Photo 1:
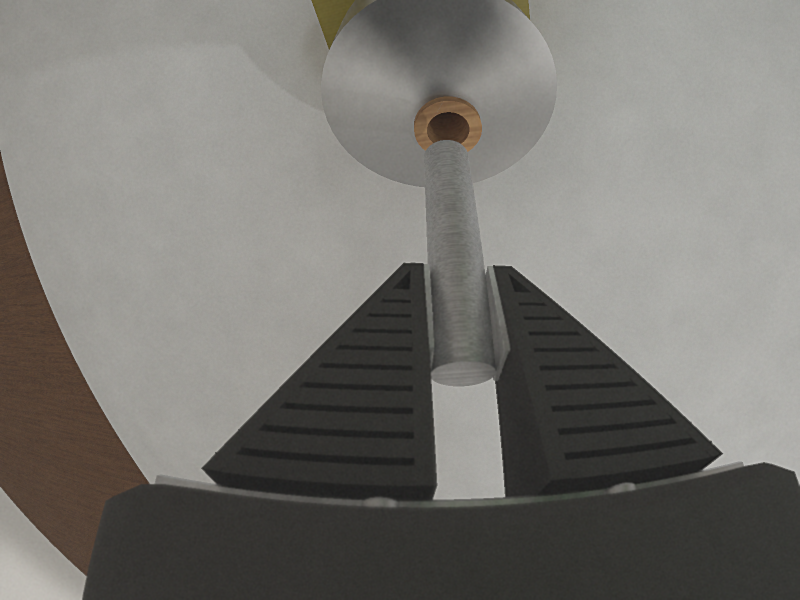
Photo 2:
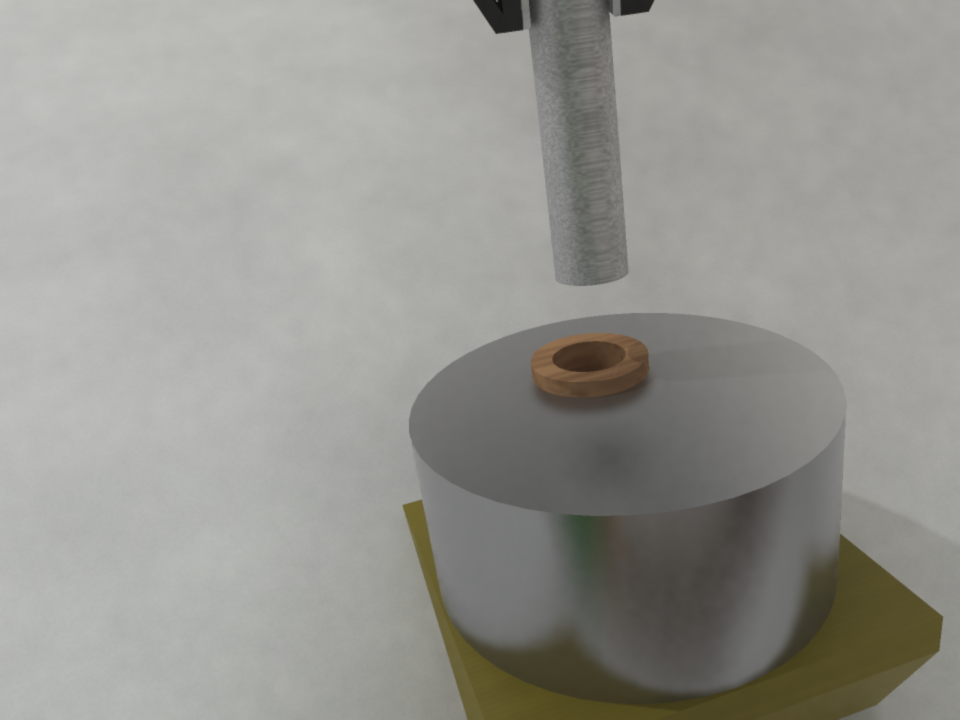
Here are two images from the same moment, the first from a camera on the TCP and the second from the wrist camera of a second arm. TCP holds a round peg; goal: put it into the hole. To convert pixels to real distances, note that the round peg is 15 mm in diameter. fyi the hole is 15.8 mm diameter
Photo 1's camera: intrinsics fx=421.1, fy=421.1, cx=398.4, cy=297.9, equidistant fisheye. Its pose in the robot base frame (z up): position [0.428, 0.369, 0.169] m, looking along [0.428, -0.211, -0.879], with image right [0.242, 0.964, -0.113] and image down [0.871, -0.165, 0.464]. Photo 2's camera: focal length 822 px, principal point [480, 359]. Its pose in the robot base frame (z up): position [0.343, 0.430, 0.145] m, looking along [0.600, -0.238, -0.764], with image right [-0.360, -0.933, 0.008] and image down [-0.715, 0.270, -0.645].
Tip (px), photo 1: [446, 157]
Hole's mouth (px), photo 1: [448, 130]
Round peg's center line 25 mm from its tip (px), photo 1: [451, 210]
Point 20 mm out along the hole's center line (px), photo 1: [452, 161]
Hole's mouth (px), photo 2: [588, 356]
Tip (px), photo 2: [591, 274]
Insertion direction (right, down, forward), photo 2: [0.14, 0.91, 0.40]
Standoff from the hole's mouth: 18.1 mm
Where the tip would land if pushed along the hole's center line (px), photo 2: [598, 354]
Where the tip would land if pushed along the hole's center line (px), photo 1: [442, 130]

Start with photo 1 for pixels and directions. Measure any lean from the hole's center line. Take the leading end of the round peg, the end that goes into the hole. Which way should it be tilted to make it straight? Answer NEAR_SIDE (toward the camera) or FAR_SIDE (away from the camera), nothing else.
FAR_SIDE

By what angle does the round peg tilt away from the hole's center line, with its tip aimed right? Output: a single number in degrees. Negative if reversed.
+1

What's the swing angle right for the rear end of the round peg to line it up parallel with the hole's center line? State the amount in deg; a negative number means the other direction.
+1

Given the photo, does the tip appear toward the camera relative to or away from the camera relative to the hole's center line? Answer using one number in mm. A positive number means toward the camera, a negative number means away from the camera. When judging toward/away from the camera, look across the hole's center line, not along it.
+0.4

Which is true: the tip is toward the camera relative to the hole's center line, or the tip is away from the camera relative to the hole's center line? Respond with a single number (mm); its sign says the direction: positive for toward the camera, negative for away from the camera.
+0.4
